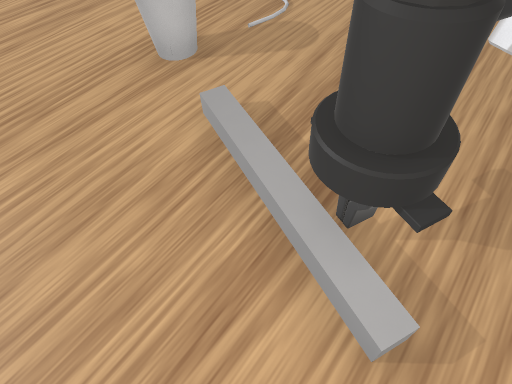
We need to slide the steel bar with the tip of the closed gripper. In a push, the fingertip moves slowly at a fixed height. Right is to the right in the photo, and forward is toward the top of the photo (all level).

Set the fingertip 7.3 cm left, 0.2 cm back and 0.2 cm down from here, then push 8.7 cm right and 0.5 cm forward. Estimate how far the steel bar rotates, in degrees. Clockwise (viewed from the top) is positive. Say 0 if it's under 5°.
-27
